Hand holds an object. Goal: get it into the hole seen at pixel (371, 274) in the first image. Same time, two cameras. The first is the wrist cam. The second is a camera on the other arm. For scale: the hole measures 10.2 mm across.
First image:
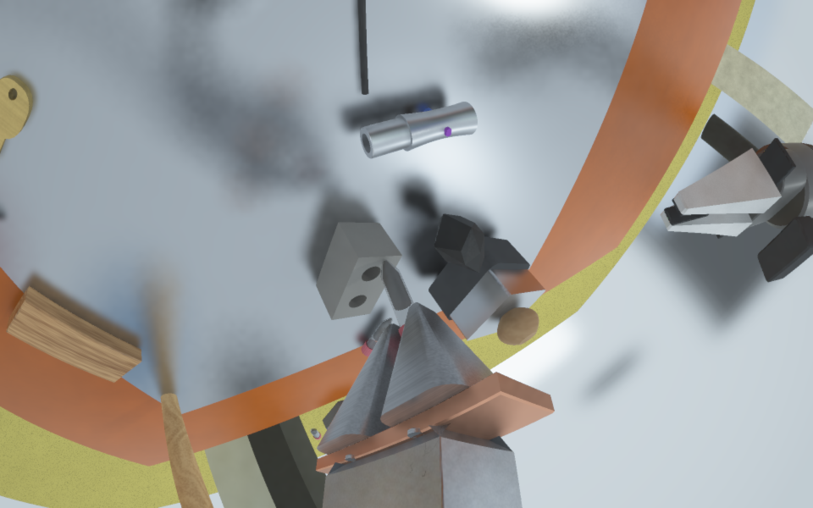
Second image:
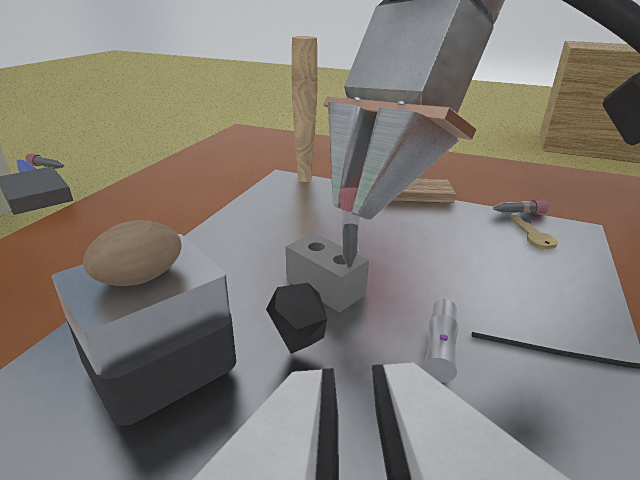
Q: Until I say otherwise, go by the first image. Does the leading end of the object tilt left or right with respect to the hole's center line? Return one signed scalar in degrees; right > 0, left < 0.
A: 9
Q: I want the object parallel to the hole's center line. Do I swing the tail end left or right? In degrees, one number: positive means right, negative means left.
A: 9
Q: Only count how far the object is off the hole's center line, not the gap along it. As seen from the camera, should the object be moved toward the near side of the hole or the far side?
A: far
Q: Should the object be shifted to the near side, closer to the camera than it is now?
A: No
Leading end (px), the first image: (384, 260)
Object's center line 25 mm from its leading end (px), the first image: (403, 305)
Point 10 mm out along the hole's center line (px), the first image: (380, 289)
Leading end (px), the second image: (349, 267)
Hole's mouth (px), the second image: (341, 259)
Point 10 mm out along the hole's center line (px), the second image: (342, 245)
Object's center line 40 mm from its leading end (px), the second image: (351, 199)
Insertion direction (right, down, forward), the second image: [-0.02, 0.86, 0.51]
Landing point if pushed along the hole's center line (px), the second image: (349, 268)
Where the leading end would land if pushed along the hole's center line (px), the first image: (384, 259)
